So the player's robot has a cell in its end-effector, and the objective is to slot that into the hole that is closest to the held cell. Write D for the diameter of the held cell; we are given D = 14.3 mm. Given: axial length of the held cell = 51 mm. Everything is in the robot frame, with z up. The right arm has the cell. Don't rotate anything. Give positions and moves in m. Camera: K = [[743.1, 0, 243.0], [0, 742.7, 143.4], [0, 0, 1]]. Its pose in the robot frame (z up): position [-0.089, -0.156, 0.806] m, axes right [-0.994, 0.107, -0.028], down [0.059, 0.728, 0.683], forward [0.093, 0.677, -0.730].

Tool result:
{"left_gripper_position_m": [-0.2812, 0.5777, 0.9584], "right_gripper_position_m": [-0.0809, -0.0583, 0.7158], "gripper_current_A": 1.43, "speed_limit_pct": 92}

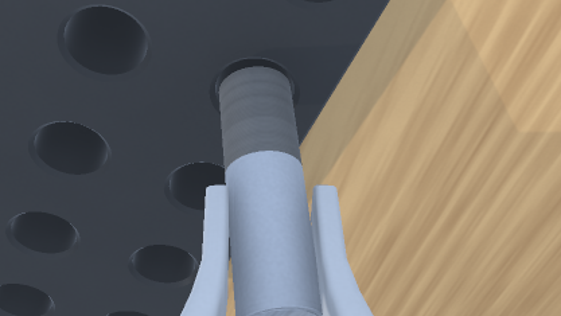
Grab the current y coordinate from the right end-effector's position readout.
-0.0583

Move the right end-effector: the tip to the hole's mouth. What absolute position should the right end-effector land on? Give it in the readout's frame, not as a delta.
[-0.0805, -0.0550, 0.7131]

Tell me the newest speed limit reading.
92%
